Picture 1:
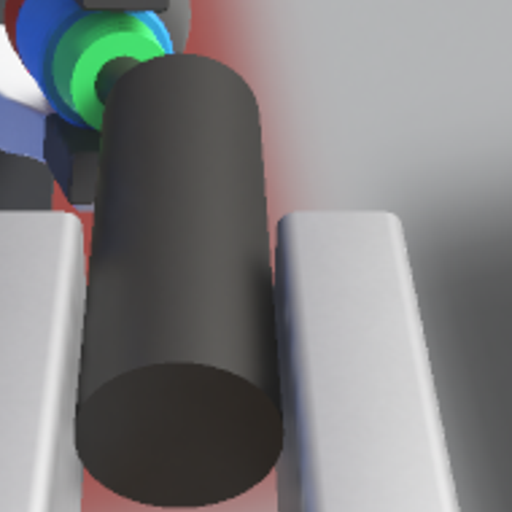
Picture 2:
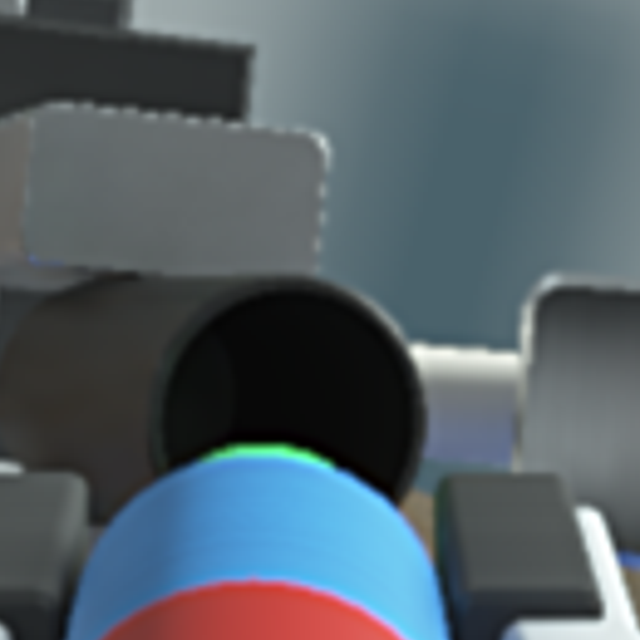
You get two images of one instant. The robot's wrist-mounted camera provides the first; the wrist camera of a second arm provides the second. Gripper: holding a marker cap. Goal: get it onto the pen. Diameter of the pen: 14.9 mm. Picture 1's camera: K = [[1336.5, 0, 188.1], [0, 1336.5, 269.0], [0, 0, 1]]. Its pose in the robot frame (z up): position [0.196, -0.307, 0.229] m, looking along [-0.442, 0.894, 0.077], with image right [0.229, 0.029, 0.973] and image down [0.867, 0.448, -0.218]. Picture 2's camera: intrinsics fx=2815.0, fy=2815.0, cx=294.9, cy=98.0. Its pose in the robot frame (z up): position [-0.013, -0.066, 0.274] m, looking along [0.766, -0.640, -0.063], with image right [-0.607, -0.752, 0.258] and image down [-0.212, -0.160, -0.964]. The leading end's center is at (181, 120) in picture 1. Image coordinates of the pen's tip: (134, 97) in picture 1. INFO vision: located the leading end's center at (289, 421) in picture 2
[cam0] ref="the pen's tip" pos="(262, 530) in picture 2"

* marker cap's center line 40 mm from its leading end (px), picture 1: (179, 360)
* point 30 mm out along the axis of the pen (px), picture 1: (202, 178)
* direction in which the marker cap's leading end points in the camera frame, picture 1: [0.00, -0.63, 0.77]
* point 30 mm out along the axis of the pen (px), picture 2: (267, 380)
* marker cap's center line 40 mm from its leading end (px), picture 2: (137, 398)
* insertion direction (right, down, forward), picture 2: [0.00, 0.18, -0.98]
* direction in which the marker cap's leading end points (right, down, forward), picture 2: [0.28, -0.07, -0.96]
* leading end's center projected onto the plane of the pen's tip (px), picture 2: (289, 498)
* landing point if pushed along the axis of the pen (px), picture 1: (149, 85)
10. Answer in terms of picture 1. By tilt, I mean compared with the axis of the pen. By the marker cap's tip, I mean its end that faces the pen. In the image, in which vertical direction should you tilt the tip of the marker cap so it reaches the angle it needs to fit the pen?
Down
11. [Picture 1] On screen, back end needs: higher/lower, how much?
Higher, 15°
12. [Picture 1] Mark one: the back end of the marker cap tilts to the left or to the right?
left
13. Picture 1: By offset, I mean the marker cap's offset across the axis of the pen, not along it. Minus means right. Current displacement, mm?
-2.0 mm
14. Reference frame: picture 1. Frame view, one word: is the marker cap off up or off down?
up
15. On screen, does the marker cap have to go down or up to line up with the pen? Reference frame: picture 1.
Down
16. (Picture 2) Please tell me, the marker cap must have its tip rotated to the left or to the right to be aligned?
To the left.
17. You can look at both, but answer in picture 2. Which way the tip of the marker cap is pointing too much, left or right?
It points too much to the right.
